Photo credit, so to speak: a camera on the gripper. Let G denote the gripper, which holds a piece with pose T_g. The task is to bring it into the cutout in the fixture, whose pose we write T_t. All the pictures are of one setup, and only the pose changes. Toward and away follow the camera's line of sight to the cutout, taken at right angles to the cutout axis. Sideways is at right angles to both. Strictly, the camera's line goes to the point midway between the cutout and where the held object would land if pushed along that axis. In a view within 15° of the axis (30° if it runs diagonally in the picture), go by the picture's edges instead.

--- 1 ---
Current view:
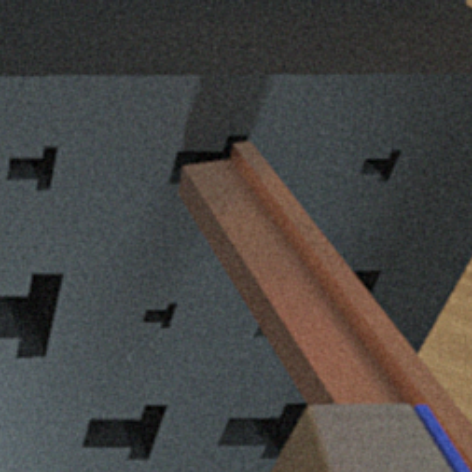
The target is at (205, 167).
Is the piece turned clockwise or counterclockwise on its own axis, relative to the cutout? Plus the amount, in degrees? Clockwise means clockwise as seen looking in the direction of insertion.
8 degrees counterclockwise
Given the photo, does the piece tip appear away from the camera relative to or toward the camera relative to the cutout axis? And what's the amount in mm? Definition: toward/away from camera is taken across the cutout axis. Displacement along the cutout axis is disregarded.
0 mm
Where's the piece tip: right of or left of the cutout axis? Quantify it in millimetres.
0 mm
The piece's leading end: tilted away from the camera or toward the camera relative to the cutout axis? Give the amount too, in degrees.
2 degrees toward

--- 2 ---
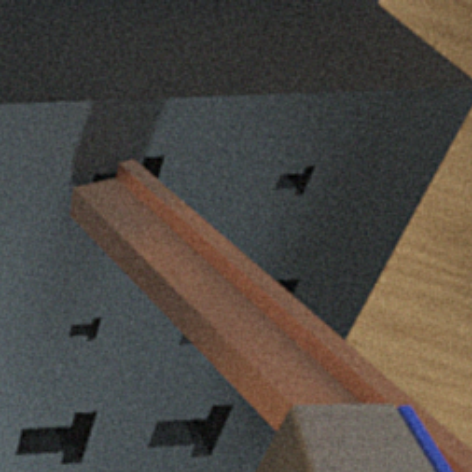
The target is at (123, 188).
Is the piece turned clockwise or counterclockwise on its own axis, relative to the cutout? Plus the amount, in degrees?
5 degrees counterclockwise
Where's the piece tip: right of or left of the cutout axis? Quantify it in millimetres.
3 mm left

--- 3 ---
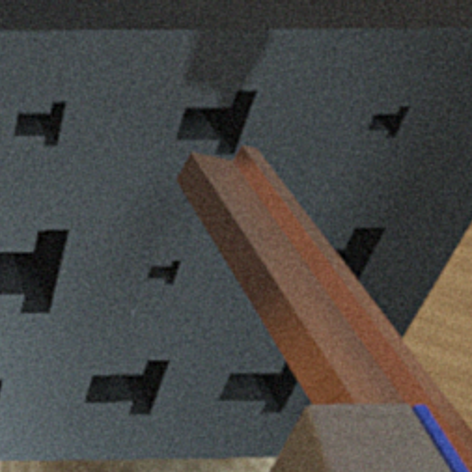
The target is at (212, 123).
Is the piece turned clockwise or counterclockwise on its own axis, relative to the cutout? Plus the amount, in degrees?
12 degrees clockwise
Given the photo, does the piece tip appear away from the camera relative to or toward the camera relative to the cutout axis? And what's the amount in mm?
1 mm away
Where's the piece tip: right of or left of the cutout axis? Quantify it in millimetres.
3 mm left

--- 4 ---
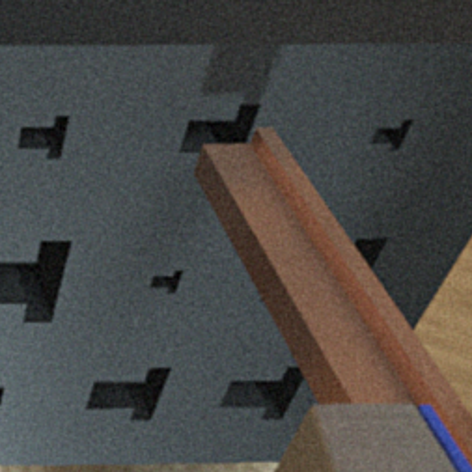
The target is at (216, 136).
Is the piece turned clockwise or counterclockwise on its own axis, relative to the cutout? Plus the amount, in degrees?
0 degrees
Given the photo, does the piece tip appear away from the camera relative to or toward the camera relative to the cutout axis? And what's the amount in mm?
0 mm
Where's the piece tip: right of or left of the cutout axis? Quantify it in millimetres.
0 mm
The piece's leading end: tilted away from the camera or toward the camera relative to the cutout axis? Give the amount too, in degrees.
0 degrees

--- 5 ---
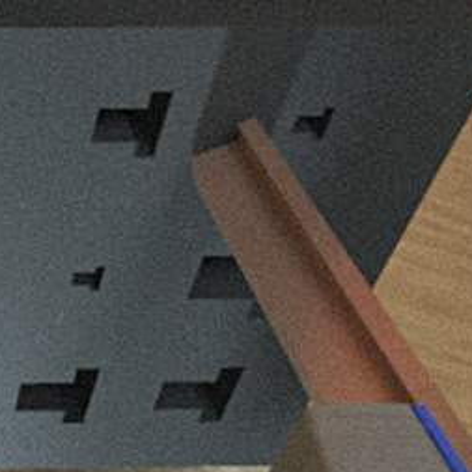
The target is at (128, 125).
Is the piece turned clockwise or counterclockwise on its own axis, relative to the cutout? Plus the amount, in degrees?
26 degrees counterclockwise
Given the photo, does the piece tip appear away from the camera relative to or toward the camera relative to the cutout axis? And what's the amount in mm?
11 mm away
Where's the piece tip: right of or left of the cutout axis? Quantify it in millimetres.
8 mm right
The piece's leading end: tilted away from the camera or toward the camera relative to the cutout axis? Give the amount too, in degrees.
0 degrees

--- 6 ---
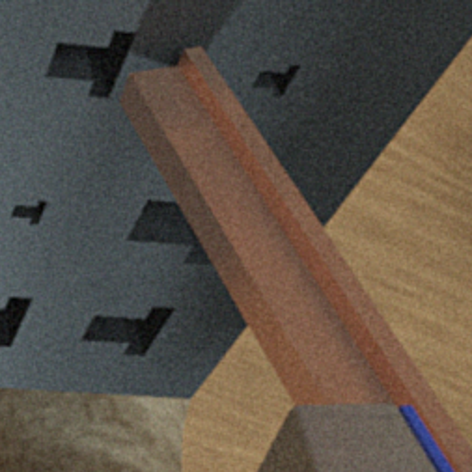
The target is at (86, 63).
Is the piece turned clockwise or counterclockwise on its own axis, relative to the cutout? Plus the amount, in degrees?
5 degrees counterclockwise
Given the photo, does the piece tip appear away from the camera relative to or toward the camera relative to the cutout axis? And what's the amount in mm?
4 mm away
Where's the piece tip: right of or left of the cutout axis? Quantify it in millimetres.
7 mm right
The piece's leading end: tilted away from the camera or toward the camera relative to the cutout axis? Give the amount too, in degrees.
6 degrees toward

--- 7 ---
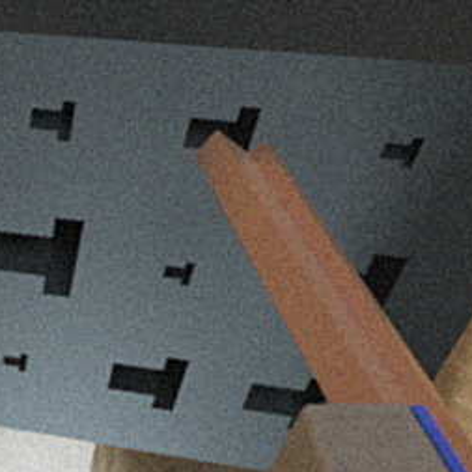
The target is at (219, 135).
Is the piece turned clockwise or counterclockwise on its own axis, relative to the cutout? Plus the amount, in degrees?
35 degrees clockwise
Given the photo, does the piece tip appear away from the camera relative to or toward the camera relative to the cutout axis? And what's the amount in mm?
4 mm toward
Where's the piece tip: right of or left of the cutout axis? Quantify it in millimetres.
1 mm right

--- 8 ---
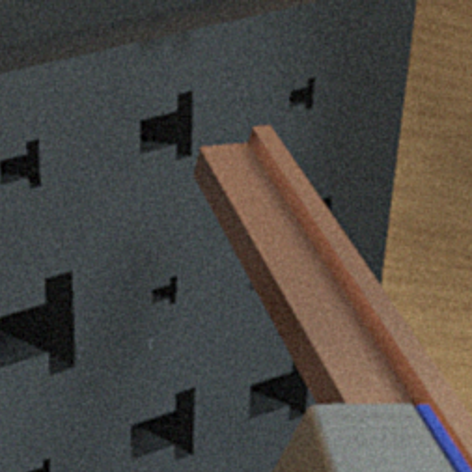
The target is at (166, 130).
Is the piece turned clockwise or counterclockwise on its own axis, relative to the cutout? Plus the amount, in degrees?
1 degree clockwise
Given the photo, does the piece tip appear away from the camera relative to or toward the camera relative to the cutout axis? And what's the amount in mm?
1 mm away
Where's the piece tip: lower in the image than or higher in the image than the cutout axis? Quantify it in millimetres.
2 mm lower
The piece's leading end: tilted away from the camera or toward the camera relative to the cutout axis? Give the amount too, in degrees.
16 degrees away
